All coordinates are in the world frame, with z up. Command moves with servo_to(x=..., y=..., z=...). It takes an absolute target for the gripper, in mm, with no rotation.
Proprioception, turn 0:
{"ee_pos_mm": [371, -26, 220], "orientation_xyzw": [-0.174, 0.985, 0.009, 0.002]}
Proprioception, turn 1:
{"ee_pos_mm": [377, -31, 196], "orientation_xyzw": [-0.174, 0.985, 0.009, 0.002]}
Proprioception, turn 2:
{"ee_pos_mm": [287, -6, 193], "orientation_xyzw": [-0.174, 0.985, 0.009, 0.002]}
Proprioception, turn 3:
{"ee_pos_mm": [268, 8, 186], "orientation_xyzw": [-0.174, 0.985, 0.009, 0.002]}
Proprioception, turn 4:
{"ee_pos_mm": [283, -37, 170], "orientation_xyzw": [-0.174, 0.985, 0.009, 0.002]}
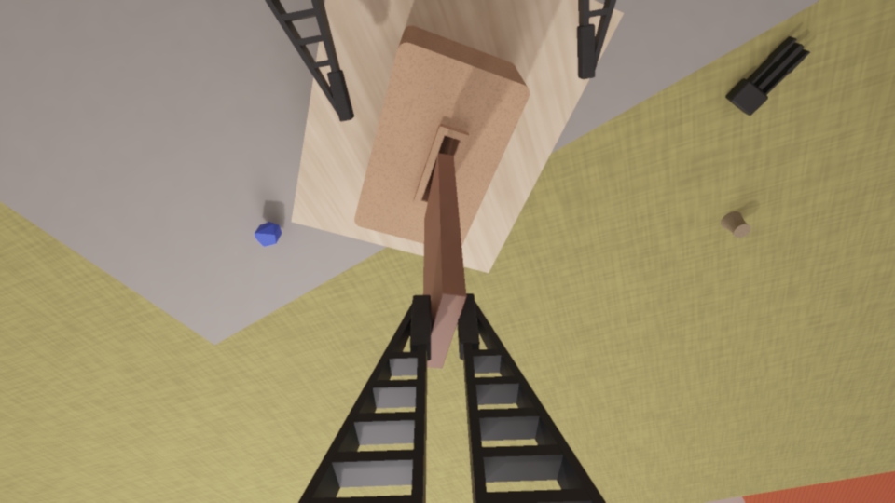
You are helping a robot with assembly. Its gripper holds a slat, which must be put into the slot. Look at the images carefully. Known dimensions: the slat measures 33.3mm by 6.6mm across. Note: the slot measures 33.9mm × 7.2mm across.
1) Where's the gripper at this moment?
[283, -37, 170]

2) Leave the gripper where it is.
servo_to(x=283, y=-37, z=170)

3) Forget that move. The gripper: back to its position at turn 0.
servo_to(x=371, y=-26, z=220)
